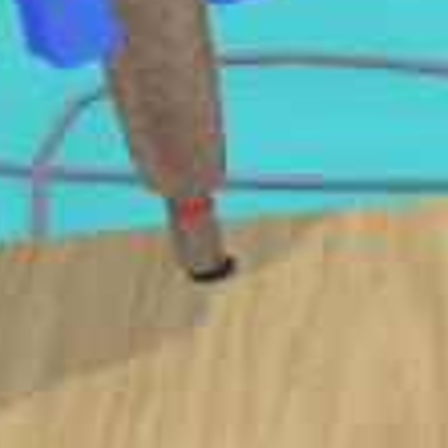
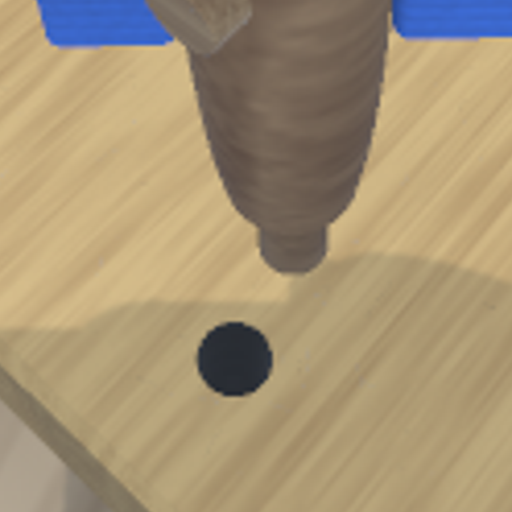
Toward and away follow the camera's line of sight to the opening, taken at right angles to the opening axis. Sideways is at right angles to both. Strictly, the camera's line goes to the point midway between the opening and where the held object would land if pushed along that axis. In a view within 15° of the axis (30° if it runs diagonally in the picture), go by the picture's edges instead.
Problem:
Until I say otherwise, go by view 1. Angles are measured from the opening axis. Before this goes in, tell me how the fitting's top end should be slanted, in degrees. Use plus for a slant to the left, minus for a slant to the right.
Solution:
+3°
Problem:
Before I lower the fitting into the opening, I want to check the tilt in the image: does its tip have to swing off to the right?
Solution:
Yes
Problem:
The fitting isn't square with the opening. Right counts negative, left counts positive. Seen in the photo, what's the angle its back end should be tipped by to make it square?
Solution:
3°
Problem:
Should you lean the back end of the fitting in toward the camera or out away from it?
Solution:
toward
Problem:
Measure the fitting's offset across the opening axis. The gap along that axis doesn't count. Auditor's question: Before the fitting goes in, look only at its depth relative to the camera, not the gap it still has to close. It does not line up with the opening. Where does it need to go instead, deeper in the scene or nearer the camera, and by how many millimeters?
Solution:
Deeper in the scene, 8.8 mm
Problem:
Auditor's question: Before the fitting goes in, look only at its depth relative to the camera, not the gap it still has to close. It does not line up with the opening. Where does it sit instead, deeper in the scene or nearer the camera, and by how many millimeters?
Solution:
Nearer the camera, 8.8 mm
